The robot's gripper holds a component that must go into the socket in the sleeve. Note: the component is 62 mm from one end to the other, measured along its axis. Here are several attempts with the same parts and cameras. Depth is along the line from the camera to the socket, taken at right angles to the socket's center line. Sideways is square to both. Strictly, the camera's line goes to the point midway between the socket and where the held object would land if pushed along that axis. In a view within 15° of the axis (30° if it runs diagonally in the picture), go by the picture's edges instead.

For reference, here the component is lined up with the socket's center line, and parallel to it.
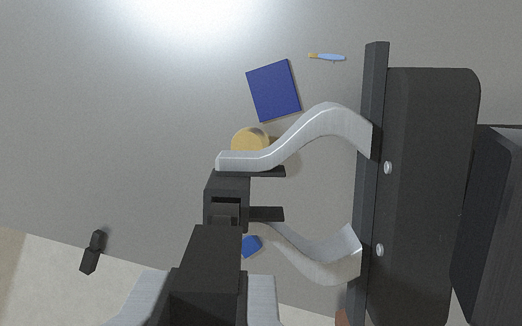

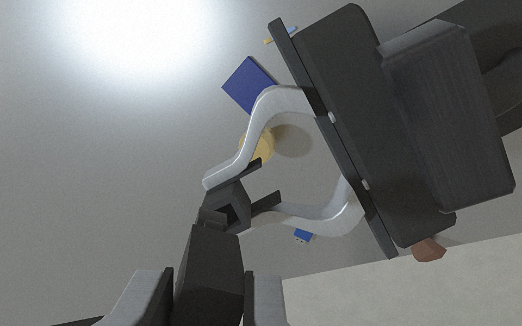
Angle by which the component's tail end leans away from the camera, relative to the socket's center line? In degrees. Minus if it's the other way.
-5
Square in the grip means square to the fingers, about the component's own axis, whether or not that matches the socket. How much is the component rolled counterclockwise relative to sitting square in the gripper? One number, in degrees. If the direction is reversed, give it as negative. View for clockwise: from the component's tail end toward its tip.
-15
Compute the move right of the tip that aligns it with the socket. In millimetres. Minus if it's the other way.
5.9
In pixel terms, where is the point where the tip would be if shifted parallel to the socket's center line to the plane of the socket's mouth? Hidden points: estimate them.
[215, 199]
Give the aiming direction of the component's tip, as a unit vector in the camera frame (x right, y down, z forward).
[-0.12, -0.18, 0.98]

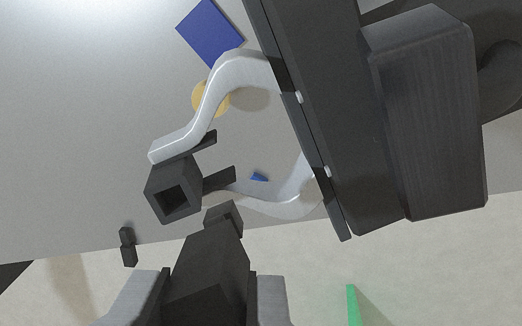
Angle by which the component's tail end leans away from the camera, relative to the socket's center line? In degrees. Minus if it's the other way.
-9
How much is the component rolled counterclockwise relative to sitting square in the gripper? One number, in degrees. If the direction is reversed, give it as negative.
26
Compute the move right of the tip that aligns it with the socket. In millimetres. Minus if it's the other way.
-20.1
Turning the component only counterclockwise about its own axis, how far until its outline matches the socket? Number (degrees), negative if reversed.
-2
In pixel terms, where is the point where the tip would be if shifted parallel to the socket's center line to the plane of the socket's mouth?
[224, 198]
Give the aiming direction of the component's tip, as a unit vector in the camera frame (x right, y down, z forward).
[-0.01, -0.23, 0.97]

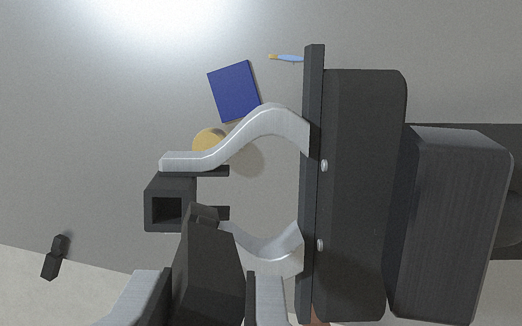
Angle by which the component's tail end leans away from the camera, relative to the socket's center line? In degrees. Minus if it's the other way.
-2
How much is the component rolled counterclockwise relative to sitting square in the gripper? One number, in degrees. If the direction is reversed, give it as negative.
-18
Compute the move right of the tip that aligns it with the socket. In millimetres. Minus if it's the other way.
-11.9
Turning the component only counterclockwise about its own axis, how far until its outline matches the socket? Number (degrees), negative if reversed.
18
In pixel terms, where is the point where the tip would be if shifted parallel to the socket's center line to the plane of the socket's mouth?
[200, 209]
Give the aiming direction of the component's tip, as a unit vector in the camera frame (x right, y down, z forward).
[-0.18, -0.23, 0.96]

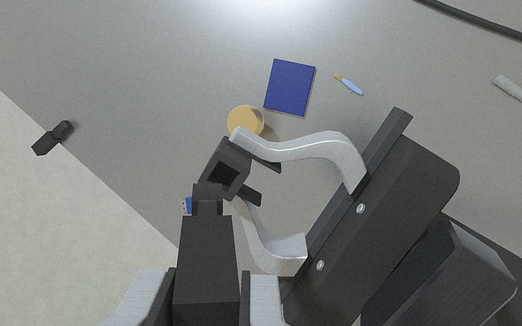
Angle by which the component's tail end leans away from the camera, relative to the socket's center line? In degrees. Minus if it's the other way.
2
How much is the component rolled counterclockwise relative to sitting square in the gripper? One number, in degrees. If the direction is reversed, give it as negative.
0
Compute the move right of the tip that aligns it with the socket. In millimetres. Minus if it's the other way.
3.4
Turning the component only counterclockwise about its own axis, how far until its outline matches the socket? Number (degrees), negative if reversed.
-29
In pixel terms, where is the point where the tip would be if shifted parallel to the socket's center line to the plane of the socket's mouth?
[217, 170]
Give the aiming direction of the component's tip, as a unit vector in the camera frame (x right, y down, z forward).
[-0.12, -0.38, 0.92]

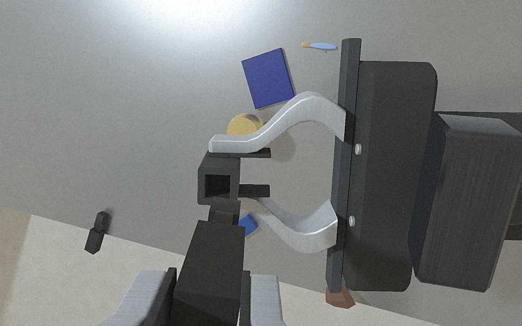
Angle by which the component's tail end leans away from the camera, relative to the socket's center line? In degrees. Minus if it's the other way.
0
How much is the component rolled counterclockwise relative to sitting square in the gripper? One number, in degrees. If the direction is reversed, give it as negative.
-6
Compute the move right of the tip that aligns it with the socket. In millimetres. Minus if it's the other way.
-5.2
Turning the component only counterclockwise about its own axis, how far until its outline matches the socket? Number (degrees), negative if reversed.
6
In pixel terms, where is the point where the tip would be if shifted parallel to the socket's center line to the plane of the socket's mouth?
[230, 186]
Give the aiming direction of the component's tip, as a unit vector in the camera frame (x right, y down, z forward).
[-0.01, -0.27, 0.96]

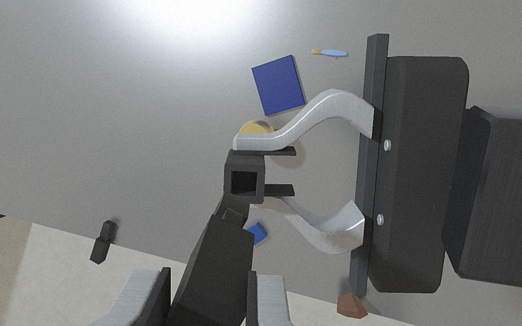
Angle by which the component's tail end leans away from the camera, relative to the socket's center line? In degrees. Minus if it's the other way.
4
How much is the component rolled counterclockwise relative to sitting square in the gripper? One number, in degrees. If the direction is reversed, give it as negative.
-24
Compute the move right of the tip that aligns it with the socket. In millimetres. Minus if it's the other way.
3.6
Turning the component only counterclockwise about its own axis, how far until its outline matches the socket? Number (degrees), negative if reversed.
24
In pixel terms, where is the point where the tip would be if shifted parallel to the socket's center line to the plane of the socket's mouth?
[235, 187]
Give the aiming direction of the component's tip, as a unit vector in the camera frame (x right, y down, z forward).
[0.03, -0.29, 0.96]

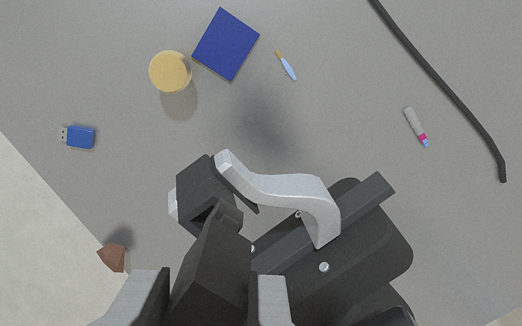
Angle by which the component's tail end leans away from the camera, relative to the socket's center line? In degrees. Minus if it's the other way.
-19
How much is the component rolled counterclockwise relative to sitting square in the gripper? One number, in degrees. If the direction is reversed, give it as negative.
-32
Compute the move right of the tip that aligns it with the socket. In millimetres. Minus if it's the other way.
-5.7
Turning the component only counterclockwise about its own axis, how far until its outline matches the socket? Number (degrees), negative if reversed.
-19
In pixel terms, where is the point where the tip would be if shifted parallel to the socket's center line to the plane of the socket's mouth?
[223, 211]
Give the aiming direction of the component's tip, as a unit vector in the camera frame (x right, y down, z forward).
[-0.01, -0.23, 0.97]
